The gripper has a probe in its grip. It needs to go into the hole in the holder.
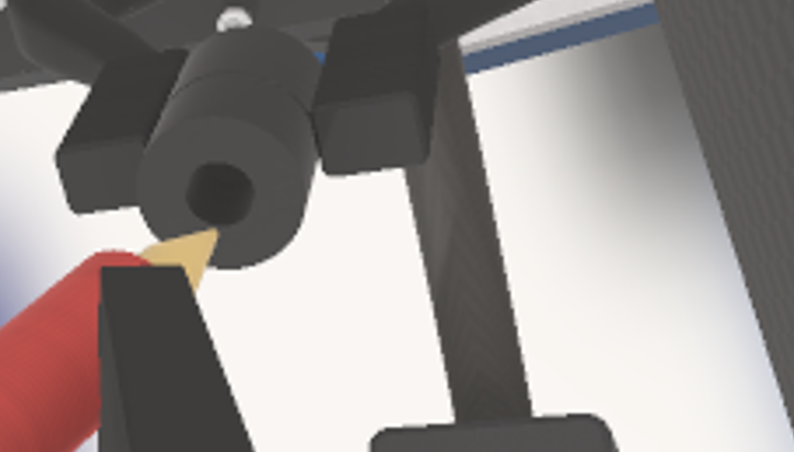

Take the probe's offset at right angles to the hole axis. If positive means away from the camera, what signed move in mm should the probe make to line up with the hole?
+1.4 mm

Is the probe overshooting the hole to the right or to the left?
right

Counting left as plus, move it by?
0.6 mm

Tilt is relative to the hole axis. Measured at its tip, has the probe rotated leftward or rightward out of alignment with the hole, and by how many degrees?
Rightward, 17°

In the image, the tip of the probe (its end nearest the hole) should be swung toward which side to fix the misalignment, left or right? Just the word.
left

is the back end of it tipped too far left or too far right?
left

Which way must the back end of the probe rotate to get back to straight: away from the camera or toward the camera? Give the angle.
Toward the camera, 5°

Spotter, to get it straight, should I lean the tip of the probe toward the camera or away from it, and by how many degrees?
Away from the camera, 5°

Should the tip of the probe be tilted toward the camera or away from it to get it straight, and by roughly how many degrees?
Away from the camera, 5°
